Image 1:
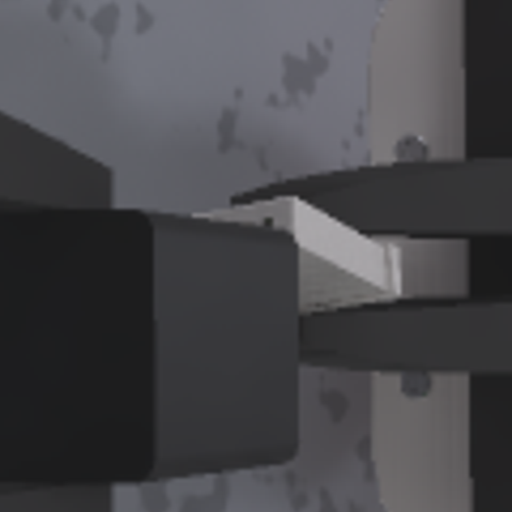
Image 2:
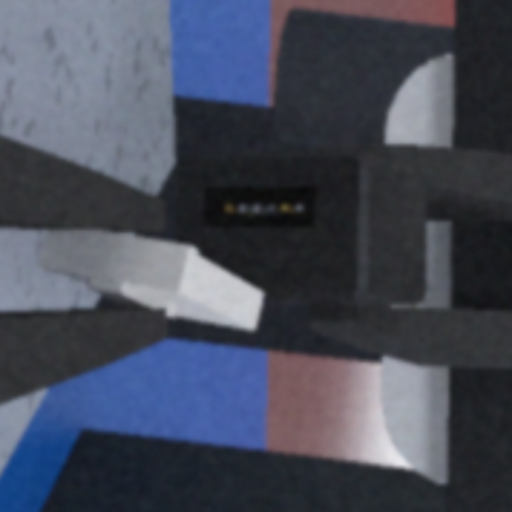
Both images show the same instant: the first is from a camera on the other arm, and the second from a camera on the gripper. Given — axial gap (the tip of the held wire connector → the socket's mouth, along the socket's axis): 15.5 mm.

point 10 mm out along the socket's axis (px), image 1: (194, 374)
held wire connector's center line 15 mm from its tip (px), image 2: (147, 273)
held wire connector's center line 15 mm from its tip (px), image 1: (289, 268)
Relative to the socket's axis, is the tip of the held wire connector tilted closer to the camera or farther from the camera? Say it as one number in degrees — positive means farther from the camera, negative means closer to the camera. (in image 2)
1
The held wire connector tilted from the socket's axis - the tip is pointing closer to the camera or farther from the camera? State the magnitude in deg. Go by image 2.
1 deg farther
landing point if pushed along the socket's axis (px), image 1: (137, 224)
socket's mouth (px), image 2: (258, 207)
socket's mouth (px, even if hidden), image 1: (141, 375)
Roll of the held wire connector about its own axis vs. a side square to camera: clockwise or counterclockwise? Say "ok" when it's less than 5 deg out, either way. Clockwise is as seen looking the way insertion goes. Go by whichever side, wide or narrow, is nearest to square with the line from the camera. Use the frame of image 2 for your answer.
counterclockwise
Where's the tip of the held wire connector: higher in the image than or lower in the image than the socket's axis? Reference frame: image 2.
lower
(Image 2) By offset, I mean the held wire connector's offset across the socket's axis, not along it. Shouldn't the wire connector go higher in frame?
Yes
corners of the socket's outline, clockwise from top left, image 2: (203, 187), (315, 186), (315, 226), (203, 227)
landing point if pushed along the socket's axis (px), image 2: (256, 304)
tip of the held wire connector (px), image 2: (202, 301)
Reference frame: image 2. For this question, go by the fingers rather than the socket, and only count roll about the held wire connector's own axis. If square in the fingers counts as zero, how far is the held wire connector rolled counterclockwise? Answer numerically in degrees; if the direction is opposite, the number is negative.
-9
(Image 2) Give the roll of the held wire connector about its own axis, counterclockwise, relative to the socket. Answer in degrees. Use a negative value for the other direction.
-9
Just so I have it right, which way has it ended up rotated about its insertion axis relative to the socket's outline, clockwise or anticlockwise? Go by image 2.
Clockwise
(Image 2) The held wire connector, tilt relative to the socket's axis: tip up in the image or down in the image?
down
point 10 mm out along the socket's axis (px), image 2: (225, 199)
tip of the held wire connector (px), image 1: (218, 233)
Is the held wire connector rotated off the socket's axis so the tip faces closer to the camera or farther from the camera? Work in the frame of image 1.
farther
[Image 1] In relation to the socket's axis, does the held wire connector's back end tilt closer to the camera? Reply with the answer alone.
yes
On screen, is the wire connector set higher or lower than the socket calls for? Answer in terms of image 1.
higher
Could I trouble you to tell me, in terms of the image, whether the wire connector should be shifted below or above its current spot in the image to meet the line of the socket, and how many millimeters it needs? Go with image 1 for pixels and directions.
Below, 13 mm
